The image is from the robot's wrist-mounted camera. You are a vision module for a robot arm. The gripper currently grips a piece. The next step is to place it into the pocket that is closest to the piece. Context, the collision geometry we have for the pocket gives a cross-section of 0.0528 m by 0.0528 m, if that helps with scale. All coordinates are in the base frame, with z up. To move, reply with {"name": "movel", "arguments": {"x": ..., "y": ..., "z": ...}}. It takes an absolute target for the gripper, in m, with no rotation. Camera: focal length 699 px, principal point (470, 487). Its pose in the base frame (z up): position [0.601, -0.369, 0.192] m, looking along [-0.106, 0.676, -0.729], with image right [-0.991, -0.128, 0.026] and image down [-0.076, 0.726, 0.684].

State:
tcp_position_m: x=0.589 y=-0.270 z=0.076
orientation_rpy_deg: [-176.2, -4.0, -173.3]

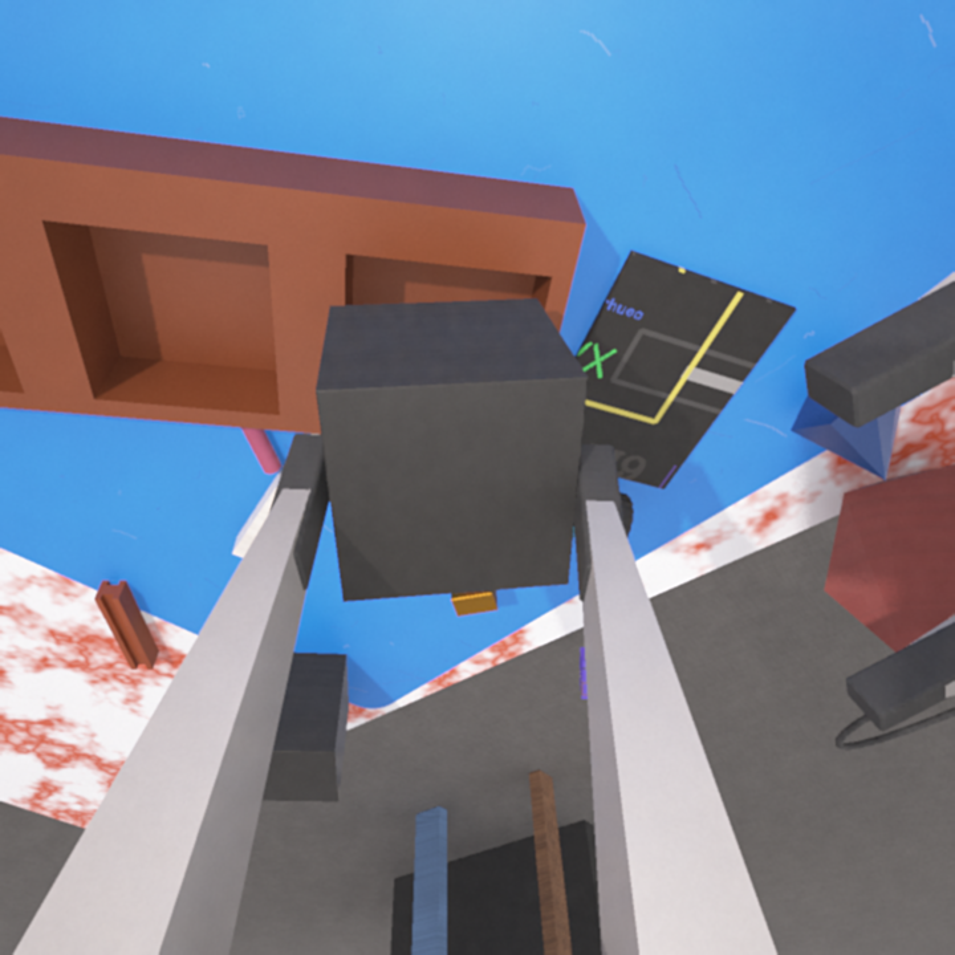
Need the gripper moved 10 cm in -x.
{"name": "movel", "arguments": {"x": 0.489, "y": -0.270, "z": 0.076}}
